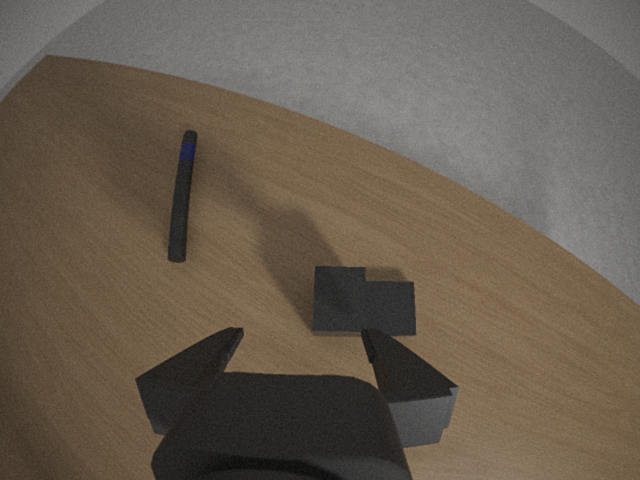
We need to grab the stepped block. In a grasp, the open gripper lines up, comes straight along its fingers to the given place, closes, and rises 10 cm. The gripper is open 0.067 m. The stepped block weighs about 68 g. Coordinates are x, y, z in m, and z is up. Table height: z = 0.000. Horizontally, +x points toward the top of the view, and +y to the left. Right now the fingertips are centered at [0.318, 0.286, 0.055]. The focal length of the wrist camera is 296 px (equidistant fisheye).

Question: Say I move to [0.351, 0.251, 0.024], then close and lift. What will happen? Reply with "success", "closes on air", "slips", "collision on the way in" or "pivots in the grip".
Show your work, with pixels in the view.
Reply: Open fingertips: [307, 288] and [402, 287]
Their height above the table: 0.024 m
Way in: clear.
The fingers overlap it by 0.023 m from their tips.
Width at the pads: 0.032 m
Once gripped, the pads press on it head-on.
Weight: about 68 g
Center of mass: [349, 305]
The pads can hold that.
Answer: success
